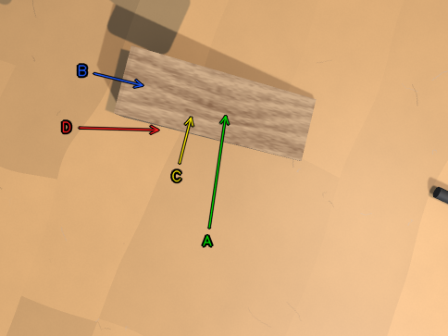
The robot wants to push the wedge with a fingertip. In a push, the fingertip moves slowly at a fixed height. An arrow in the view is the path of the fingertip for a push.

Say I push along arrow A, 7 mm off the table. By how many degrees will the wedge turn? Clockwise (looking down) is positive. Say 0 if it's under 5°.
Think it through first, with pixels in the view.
The push goes from (209, 227) to (225, 116).
In the view, it goes mostly up.
The center of mass is at (195, 100).
The push's line passes right of the center of mass.
Pushing up, right of the center of mass, turns it counterclockwise.
Answer: -23
